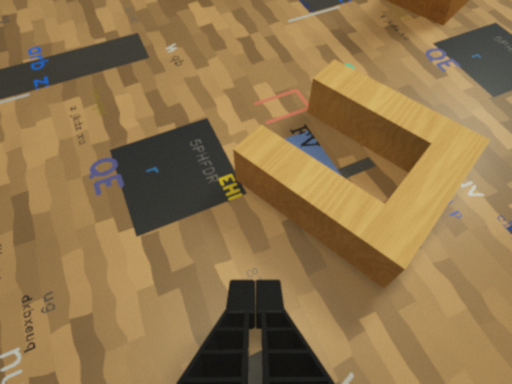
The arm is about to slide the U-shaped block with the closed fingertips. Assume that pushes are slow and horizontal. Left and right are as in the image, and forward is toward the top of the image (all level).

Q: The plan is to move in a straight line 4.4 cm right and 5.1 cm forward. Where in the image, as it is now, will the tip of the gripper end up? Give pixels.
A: (343, 187)

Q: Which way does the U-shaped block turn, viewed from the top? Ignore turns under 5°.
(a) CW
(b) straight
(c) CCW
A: b

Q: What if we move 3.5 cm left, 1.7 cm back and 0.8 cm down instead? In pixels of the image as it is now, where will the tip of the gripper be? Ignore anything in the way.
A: (172, 332)

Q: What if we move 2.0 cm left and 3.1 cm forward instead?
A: (212, 222)
